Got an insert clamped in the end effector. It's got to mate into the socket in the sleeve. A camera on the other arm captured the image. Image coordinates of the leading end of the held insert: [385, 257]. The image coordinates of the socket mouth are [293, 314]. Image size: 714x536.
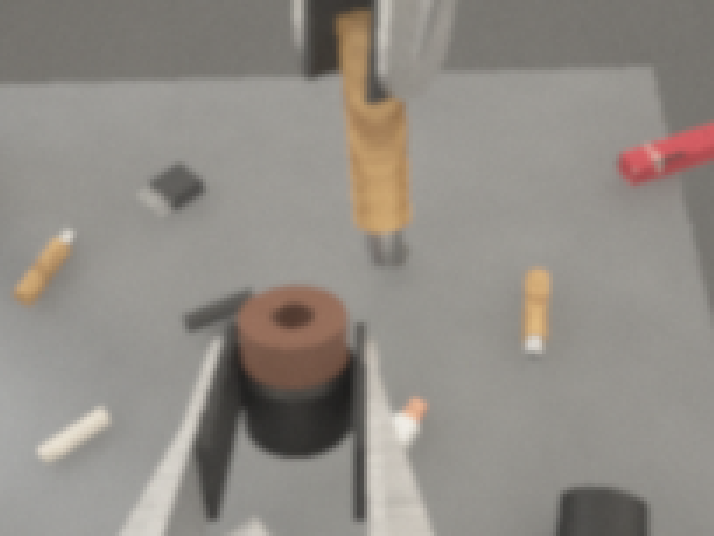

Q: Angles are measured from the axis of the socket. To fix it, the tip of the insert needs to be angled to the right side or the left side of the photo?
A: It needs to be angled to the left side.
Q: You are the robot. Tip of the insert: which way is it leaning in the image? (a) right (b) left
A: a
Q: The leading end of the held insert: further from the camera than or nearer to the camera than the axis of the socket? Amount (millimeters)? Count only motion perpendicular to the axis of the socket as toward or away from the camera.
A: 22.5 mm further
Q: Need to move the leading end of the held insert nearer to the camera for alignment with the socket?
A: Yes
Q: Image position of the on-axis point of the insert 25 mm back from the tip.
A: [378, 157]
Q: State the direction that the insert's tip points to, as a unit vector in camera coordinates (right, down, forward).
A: [0.07, 0.85, 0.52]
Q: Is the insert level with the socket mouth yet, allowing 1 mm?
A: Yes
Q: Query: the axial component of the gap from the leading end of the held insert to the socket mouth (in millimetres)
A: 0.5
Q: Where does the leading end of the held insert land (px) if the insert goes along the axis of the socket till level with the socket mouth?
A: [385, 259]
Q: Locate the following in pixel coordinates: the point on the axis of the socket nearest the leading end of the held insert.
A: [293, 312]
